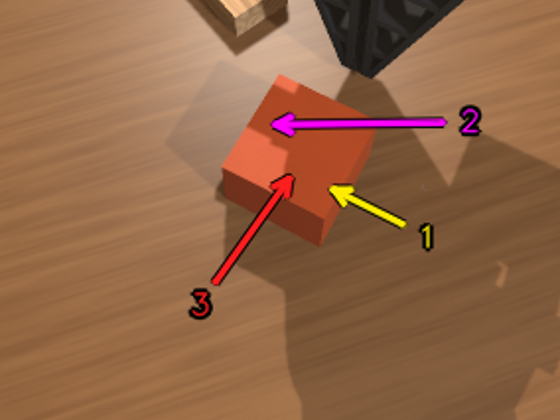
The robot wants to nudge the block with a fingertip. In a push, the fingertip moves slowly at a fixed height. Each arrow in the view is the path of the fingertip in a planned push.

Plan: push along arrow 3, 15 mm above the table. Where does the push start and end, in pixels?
From (215, 281) to (289, 178)

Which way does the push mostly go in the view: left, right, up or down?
up

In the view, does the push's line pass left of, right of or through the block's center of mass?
Through it

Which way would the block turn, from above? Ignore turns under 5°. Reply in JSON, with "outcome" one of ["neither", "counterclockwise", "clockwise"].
{"outcome": "neither"}
